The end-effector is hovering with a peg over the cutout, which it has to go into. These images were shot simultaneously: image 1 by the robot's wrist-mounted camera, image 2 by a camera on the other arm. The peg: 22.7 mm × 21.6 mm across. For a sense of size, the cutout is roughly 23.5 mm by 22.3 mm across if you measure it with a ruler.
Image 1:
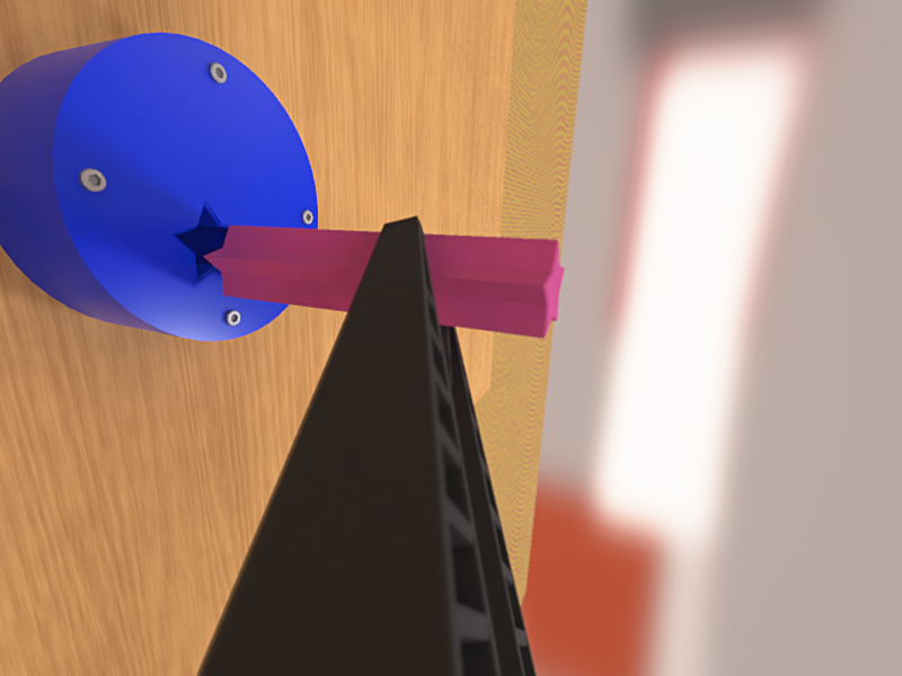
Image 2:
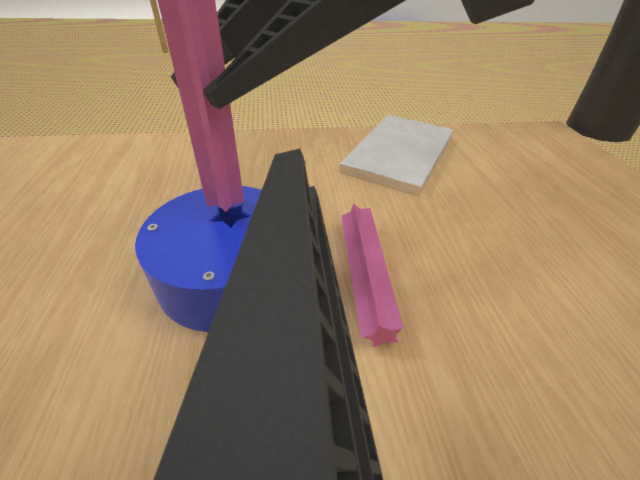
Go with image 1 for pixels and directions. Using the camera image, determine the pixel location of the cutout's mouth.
(213, 244)

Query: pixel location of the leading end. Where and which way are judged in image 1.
(235, 262)

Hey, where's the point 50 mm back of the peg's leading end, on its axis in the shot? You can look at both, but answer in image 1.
(360, 273)

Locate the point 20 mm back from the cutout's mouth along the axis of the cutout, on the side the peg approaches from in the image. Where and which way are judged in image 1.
(258, 247)

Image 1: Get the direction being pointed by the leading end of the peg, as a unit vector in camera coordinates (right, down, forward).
[-0.91, -0.14, 0.39]

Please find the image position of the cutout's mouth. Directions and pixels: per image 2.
(230, 214)

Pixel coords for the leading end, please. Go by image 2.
(225, 200)

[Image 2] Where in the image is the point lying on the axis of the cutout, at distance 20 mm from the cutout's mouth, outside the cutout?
(225, 187)

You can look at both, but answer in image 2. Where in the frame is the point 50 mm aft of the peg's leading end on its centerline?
(210, 123)

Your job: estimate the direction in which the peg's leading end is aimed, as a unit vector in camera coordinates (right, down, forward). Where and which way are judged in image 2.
[-0.03, 0.73, 0.68]

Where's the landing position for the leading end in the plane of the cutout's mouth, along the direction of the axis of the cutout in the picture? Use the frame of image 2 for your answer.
(227, 209)

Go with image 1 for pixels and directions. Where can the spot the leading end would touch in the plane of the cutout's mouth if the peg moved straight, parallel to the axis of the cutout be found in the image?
(221, 260)

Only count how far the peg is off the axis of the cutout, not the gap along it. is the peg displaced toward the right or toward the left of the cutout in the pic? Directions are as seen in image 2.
toward the left

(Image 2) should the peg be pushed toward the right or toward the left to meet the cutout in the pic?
toward the right

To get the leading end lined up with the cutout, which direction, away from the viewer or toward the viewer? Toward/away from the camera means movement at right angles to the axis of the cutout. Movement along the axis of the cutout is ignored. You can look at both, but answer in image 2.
toward

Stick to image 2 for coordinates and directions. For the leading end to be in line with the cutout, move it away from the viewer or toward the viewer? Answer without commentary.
toward

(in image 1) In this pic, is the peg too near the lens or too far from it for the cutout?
Too far

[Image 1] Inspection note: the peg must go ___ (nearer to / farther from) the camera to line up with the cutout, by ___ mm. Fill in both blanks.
Nearer to, 2.9 mm
